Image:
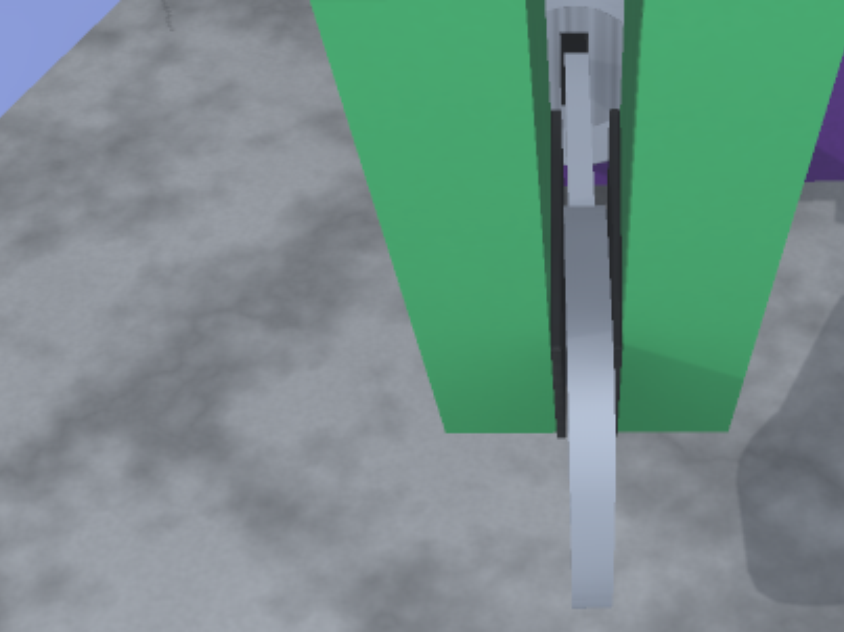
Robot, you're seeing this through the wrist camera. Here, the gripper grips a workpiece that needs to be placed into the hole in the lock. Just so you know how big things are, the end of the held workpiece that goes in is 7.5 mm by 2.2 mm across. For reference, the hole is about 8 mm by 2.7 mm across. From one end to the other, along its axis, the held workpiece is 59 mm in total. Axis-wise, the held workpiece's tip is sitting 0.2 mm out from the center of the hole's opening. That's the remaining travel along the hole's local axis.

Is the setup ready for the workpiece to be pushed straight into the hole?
Yes. It's lined up and straight, so slide it straight in.
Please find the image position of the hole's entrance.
(574, 69)
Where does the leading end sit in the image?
(576, 69)
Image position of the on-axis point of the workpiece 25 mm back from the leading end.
(582, 240)
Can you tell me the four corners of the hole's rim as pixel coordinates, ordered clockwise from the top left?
(559, 32), (588, 32), (588, 105), (561, 105)
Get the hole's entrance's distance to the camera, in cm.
14.8 cm
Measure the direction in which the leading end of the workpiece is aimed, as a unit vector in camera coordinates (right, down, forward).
[-0.02, -0.82, 0.57]
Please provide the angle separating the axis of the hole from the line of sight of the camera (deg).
34°
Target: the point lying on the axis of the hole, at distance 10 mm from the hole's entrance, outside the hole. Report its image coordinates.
(576, 134)
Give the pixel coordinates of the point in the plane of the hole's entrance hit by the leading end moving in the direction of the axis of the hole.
(576, 68)
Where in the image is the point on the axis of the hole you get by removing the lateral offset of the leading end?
(574, 70)
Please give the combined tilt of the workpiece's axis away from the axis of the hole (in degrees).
1°
